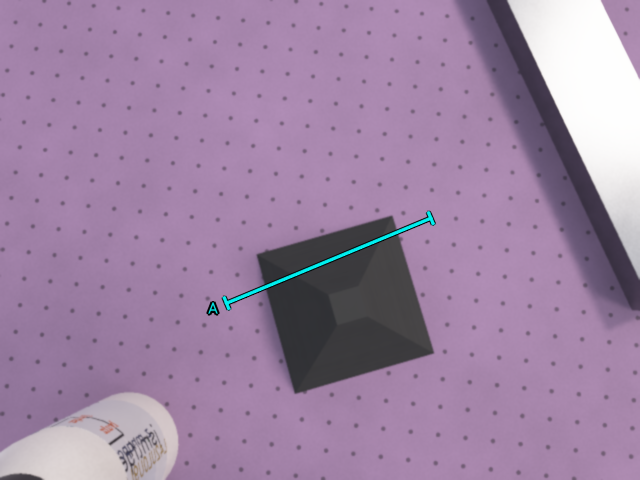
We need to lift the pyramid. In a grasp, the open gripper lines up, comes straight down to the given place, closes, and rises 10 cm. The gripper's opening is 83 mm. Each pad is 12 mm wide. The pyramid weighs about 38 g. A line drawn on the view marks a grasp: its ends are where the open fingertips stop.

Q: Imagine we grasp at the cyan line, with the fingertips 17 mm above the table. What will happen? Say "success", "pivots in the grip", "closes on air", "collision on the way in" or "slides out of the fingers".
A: slides out of the fingers
